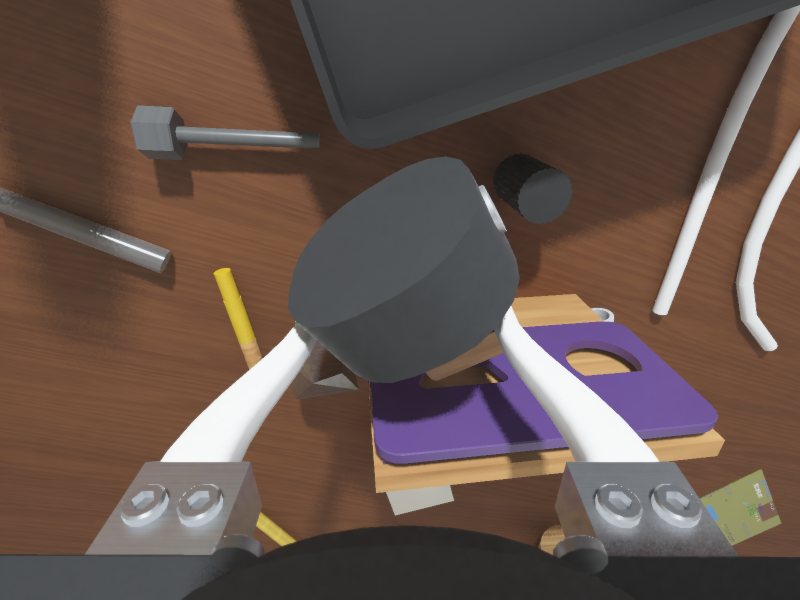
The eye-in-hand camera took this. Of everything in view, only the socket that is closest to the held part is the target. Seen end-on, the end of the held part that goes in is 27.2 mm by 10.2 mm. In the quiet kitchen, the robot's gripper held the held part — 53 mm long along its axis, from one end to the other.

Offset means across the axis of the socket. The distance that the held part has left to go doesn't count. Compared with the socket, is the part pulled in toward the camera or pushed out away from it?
Pulled in
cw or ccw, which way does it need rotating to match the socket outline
ccw
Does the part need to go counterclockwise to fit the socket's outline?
Yes
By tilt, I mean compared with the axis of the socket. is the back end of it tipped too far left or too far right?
left
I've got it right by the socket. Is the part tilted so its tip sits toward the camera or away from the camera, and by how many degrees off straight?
Tip away from the camera, 19.8°
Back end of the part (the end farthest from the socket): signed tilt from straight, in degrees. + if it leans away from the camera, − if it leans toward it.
-19.8°
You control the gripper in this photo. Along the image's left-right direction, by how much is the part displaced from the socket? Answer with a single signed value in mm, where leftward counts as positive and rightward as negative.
-2.4 mm
